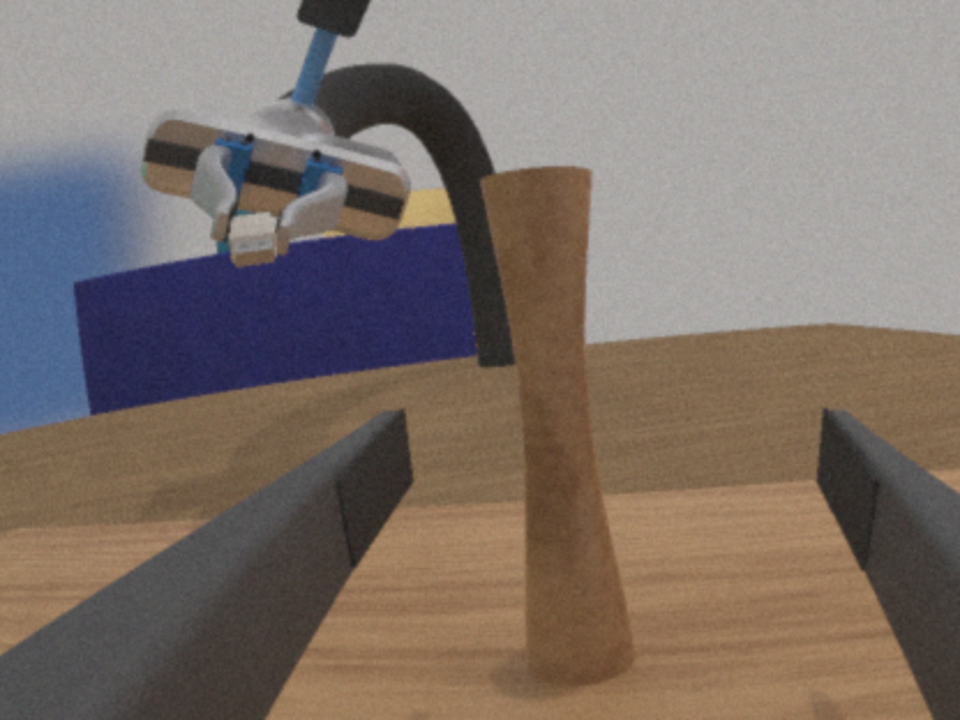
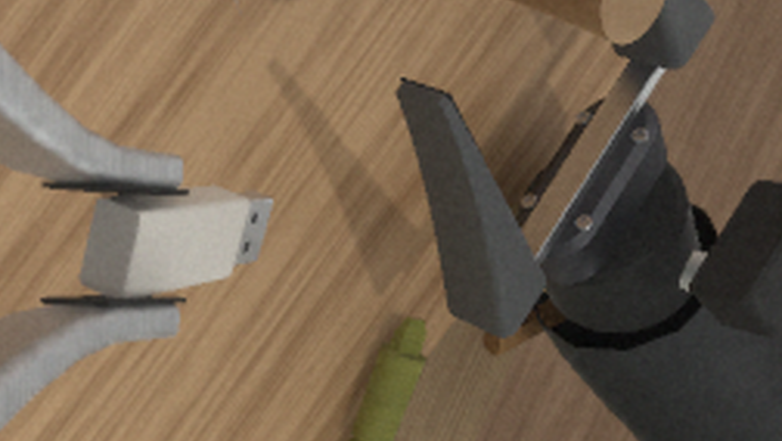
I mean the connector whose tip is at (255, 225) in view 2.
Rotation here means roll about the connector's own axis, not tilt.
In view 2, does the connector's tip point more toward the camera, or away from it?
Away
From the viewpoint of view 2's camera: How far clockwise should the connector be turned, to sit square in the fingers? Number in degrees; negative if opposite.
-18
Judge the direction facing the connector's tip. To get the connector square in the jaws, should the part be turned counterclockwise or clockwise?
Clockwise
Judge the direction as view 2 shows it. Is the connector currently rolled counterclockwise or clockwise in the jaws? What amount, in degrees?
Clockwise, 18°
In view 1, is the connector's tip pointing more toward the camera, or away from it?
Toward
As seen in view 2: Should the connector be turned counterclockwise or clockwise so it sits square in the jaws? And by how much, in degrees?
Counterclockwise, 18°
